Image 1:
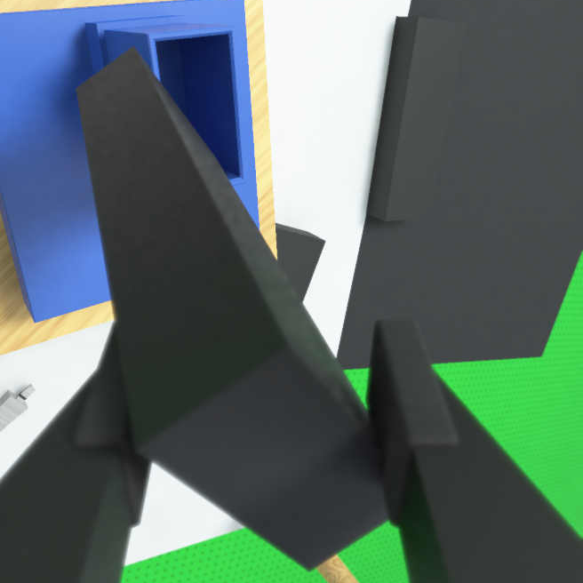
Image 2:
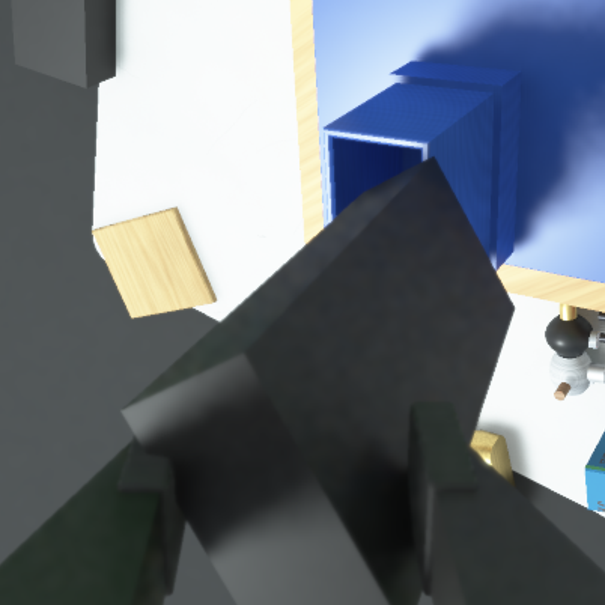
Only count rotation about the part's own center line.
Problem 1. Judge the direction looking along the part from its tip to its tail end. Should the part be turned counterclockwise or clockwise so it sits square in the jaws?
Counterclockwise
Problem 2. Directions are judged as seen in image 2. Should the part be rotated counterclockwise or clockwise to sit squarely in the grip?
Clockwise
